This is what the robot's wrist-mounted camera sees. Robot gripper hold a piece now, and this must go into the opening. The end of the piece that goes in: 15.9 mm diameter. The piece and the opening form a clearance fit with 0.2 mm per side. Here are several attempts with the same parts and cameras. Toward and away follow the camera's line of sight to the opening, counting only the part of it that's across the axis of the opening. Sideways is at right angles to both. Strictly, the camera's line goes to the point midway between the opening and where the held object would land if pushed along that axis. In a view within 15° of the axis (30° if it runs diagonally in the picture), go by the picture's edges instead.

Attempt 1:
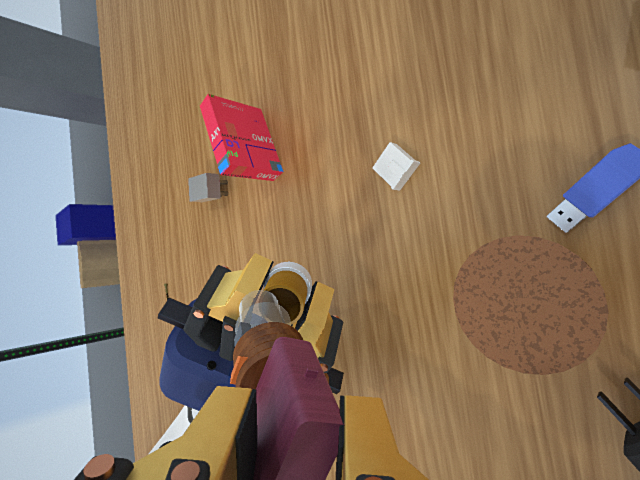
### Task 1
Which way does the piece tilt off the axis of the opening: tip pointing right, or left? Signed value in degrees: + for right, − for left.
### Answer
-19

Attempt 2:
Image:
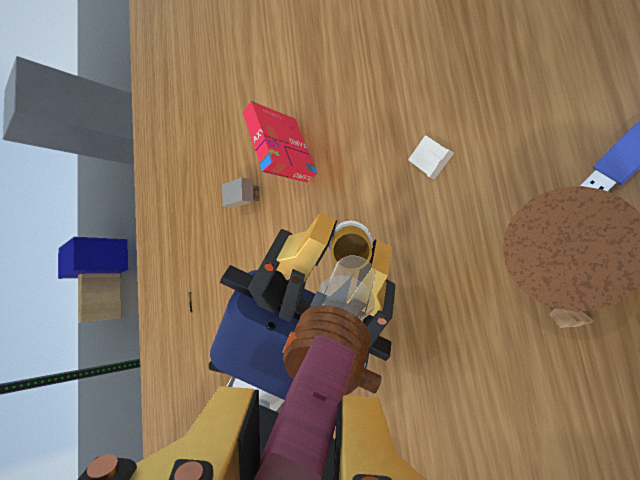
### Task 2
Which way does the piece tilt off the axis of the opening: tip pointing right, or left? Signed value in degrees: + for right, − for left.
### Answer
+14
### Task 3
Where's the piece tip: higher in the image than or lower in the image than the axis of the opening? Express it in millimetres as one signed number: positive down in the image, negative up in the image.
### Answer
+2
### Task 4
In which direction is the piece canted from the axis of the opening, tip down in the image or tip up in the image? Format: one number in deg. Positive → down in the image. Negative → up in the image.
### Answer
-23

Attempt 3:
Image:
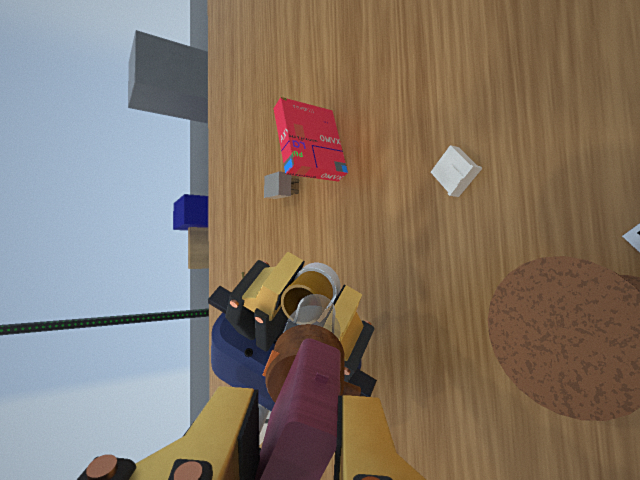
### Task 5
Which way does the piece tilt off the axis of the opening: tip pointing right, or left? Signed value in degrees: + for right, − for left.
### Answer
-12
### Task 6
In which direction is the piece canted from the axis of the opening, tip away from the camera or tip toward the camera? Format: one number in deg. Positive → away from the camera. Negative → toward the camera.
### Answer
+8

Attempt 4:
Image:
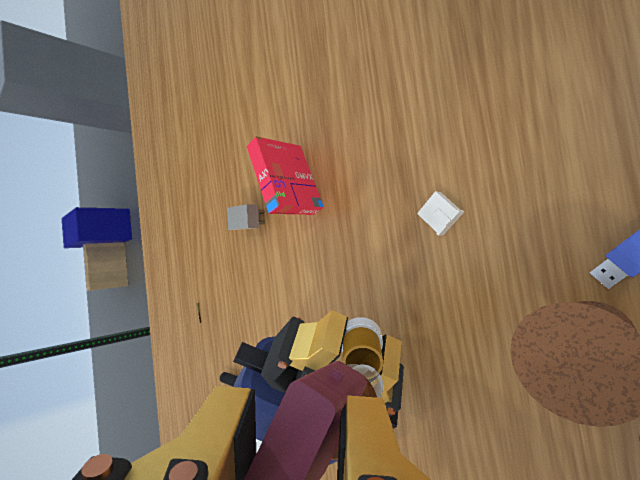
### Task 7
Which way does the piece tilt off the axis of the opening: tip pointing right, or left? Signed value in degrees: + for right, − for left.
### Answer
+14
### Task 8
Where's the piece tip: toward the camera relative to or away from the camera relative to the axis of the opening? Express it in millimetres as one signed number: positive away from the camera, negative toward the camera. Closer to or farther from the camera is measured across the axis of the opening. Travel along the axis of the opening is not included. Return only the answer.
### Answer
-5
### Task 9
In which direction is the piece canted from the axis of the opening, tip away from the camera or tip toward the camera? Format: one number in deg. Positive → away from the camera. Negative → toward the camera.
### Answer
+28

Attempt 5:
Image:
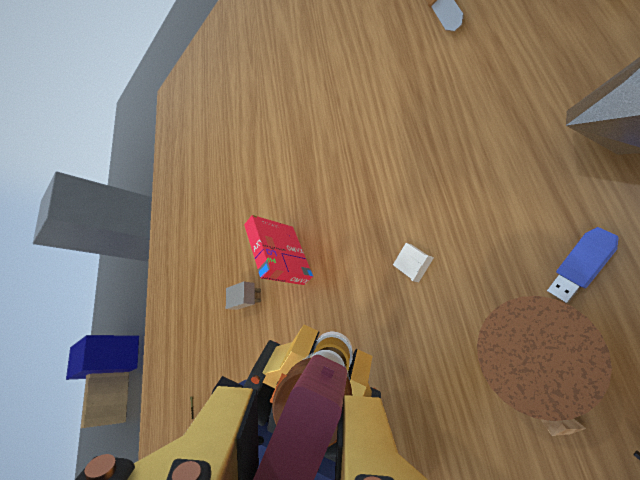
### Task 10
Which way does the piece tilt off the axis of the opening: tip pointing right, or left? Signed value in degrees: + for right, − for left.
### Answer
+2
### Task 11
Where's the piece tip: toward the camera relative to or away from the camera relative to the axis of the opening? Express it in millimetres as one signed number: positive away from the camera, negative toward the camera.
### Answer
-5
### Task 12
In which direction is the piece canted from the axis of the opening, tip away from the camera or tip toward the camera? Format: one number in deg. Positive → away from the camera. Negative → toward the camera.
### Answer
+2

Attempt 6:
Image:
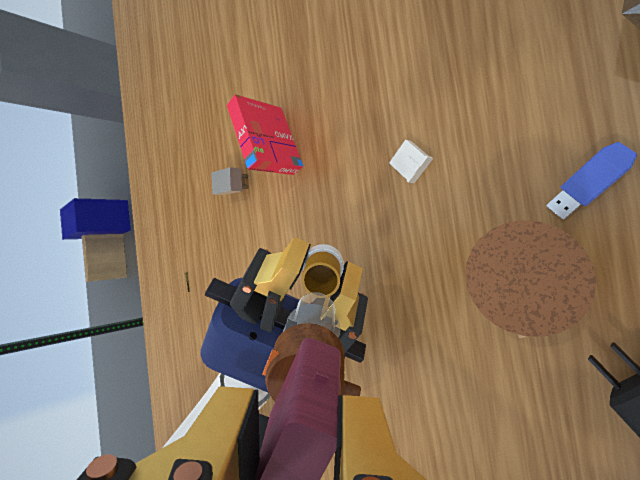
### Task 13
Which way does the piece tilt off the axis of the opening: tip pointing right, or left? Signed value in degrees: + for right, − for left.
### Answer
0
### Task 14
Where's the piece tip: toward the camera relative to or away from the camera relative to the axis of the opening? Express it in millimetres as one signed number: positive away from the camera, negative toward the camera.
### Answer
0
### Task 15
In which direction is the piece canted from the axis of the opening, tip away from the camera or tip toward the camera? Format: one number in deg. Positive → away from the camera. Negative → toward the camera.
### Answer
0

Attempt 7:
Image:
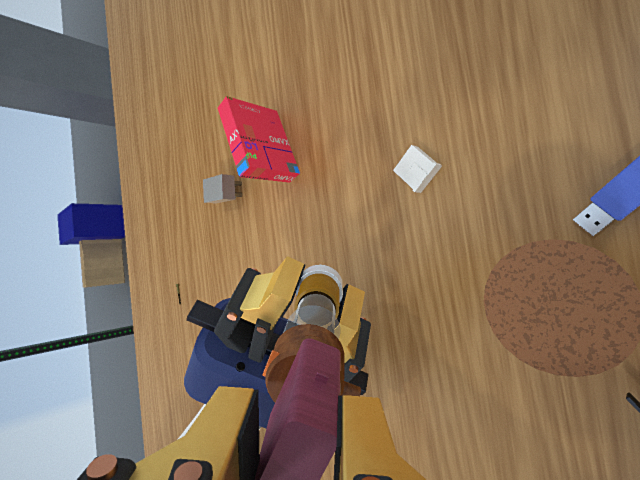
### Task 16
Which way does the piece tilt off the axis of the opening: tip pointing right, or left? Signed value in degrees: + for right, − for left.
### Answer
0
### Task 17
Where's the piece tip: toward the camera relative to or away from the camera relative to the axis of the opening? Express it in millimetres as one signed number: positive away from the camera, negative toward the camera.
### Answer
0
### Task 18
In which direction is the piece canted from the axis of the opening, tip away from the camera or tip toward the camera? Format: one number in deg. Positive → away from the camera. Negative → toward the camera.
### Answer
0

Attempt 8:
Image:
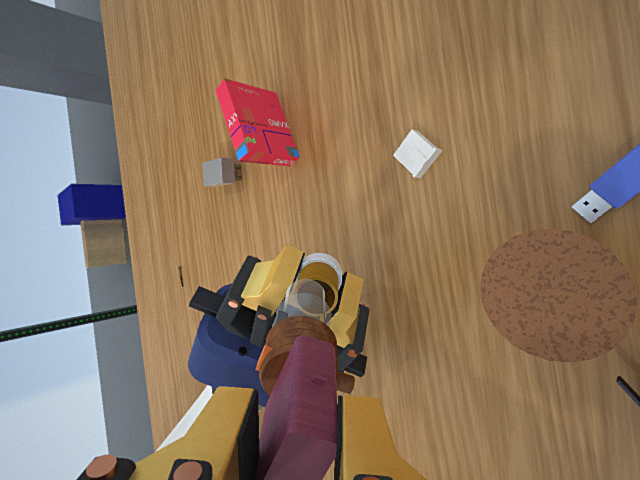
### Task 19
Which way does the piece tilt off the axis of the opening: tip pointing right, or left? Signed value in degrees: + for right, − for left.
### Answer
-4
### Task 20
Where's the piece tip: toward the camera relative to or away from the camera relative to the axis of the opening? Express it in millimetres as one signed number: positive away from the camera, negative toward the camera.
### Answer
-4
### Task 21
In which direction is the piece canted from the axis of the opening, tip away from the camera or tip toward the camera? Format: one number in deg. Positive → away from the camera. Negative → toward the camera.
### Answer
-2
